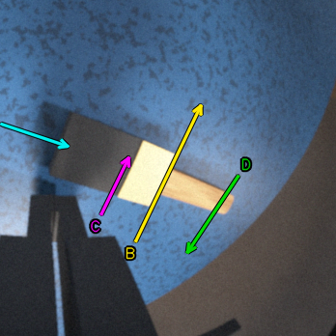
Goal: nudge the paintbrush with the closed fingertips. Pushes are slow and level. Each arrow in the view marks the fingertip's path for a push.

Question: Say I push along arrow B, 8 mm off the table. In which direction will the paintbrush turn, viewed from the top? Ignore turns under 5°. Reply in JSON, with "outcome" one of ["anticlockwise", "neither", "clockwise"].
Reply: {"outcome": "anticlockwise"}
